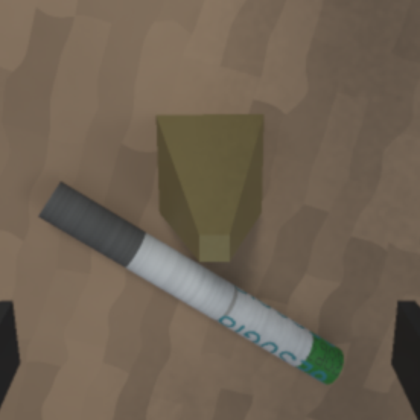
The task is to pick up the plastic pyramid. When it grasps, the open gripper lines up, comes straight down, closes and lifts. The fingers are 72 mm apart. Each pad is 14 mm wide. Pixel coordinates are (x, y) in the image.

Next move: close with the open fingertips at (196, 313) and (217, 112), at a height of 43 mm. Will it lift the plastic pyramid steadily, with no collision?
Yes.
